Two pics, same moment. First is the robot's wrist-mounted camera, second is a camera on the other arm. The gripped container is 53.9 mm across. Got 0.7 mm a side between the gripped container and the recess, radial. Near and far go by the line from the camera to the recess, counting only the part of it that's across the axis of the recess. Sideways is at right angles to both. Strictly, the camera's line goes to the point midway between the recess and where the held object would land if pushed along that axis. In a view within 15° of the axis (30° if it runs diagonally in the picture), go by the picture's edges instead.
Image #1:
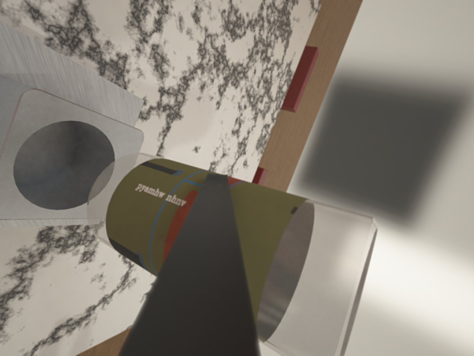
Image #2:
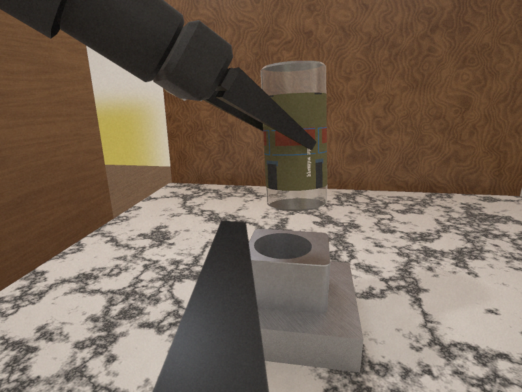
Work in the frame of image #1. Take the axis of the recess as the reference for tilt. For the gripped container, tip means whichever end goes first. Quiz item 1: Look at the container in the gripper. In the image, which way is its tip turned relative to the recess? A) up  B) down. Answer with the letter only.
B
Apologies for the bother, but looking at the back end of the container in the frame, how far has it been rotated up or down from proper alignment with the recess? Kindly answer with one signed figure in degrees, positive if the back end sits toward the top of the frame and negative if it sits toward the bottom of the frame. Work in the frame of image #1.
+4.2°
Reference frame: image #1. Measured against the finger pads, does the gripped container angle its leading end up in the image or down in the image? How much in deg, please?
Down, 6.6°
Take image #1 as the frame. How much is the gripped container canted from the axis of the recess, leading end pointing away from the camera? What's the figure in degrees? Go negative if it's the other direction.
5.1
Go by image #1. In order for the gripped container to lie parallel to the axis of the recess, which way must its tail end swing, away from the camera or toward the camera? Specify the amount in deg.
Away, 5.1°
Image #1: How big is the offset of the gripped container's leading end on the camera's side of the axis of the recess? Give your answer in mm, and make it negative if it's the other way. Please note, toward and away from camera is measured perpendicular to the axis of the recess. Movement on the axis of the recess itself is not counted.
-12.4
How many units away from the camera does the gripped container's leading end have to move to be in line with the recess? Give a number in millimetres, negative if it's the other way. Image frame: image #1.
-12.4
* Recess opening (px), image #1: (72, 167)
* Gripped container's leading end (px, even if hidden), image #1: (133, 199)
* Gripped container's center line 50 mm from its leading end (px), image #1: (202, 229)
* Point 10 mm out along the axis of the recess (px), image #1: (81, 172)
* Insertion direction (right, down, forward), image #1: [-0.83, -0.34, 0.44]
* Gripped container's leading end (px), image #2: (296, 204)
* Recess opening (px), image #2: (282, 245)
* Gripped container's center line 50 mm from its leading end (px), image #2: (295, 148)
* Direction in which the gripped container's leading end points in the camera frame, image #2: [0.05, 0.98, 0.21]
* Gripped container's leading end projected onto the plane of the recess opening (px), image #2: (295, 247)
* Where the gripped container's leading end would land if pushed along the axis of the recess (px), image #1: (90, 174)
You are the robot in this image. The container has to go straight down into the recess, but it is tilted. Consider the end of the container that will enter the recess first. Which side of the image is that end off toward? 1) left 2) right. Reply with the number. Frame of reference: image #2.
2
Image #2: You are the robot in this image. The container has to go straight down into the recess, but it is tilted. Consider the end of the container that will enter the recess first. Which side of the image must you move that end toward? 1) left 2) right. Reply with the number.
1
